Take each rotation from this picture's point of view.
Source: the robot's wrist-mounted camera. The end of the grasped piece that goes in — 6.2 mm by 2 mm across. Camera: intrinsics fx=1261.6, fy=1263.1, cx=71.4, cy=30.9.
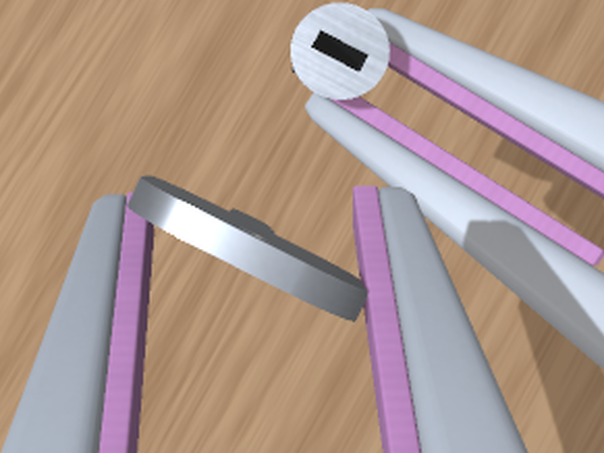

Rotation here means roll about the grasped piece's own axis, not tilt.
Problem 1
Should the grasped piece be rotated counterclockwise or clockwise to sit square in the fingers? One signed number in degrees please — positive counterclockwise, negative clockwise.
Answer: +28
